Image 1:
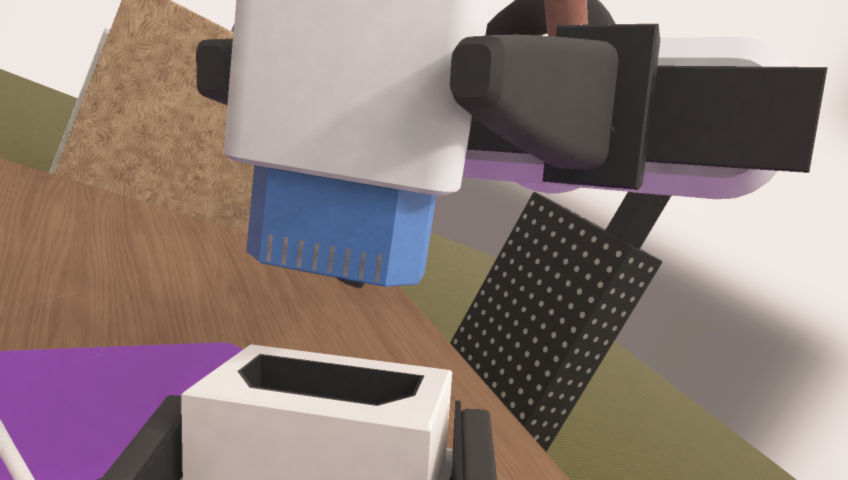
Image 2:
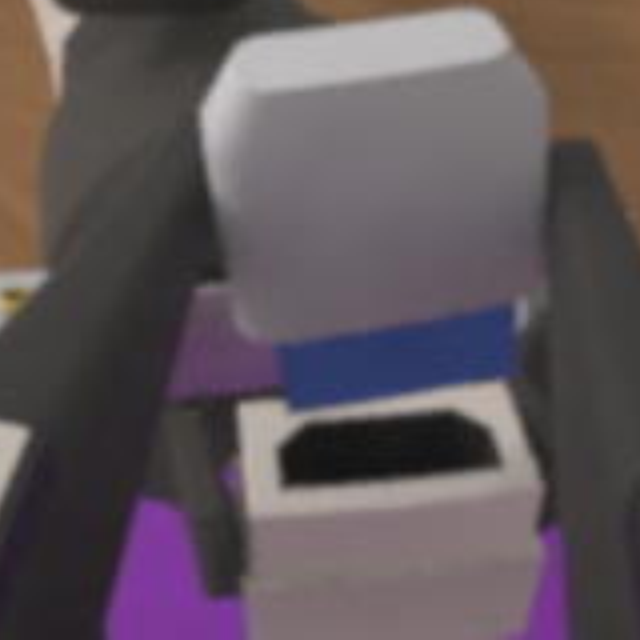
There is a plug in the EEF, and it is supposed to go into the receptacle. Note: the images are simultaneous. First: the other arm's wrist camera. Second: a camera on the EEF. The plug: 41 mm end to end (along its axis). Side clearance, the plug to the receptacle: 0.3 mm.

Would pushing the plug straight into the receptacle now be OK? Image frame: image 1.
Not yet. Tilt the plug's back end 5.0° left, pivoting on its tip. Twist it 2.3° clockwise, as seen from its back end. Move the plug 0.8 mm closer to the camera. Then slide it straight in.
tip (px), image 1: x=332, y=267
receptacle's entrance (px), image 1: x=327, y=379
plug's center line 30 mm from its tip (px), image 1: x=361, y=32
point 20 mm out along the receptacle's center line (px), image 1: x=331, y=234
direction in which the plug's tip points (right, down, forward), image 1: [-0.15, 0.97, 0.19]
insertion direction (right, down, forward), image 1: [-0.06, 0.98, 0.17]
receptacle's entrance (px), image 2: x=386, y=447
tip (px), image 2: x=393, y=367
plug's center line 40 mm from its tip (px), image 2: x=370, y=57
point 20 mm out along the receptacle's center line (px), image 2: x=394, y=334
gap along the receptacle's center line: 15.5 mm
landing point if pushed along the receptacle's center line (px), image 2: x=388, y=453
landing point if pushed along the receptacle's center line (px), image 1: x=329, y=376
